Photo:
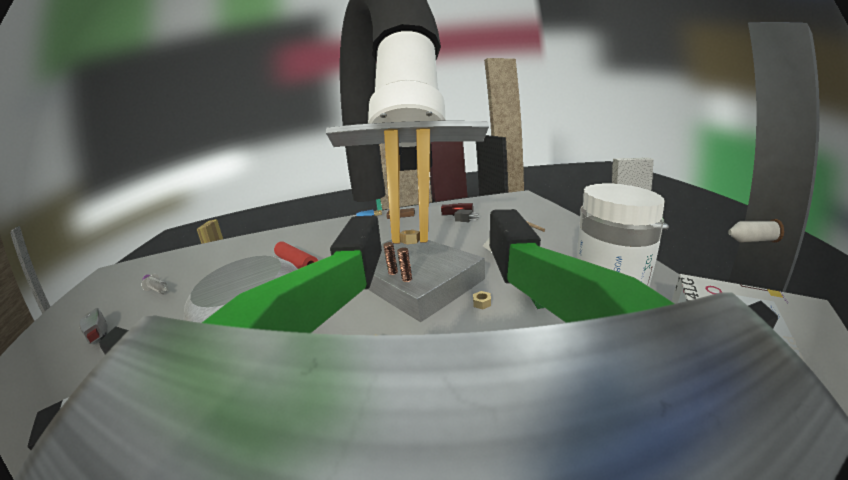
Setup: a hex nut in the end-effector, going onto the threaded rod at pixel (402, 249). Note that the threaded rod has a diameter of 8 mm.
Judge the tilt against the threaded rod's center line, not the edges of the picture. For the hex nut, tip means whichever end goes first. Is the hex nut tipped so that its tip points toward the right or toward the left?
Its tip points toward the left.
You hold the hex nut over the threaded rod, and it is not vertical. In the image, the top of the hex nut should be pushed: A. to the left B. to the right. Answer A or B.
A
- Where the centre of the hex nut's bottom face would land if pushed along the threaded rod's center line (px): [410, 245]
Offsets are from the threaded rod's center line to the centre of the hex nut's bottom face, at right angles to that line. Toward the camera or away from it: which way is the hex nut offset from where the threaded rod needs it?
Away
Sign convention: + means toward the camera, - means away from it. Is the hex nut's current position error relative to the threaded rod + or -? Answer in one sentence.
The error is -.
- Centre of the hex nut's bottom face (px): [410, 241]
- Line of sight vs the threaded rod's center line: 66 degrees
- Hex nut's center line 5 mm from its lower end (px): [409, 234]
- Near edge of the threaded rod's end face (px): [402, 251]
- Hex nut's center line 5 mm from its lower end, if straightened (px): [409, 235]
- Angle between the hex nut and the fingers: 29 degrees
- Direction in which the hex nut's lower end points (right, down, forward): [0.03, 0.95, 0.30]
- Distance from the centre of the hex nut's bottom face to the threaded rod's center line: 8 mm
